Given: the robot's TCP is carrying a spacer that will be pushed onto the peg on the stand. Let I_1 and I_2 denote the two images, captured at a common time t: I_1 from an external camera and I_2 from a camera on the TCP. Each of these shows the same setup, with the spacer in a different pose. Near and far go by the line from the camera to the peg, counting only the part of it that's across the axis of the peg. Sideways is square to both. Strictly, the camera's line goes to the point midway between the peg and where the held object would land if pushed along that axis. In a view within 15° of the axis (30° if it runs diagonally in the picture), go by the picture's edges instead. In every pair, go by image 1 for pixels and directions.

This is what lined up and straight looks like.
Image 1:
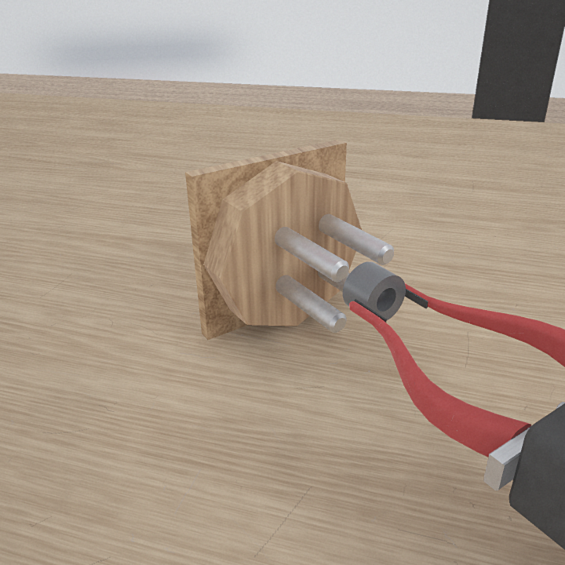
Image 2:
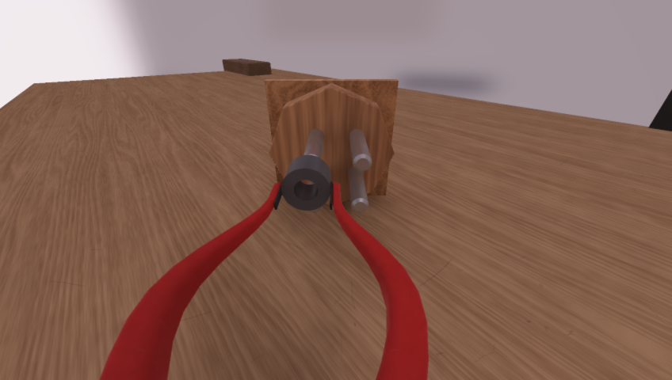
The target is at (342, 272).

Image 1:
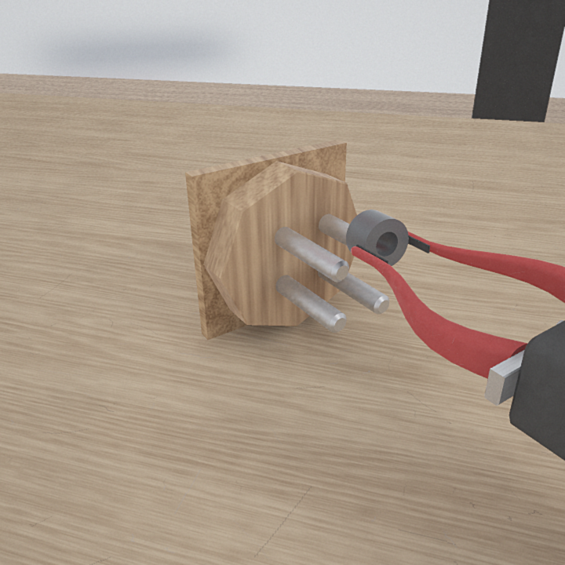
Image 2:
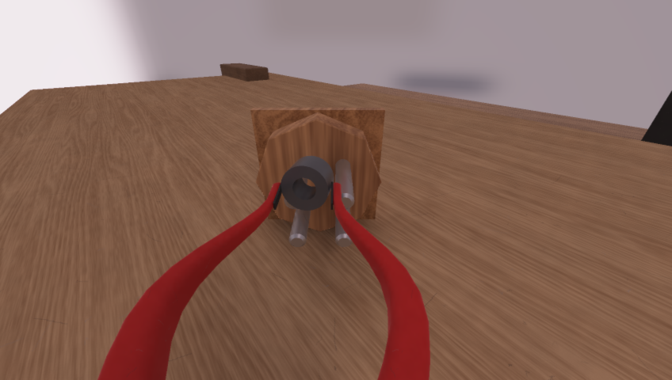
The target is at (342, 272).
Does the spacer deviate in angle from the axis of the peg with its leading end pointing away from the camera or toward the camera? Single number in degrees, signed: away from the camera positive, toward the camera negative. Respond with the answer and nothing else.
10.6
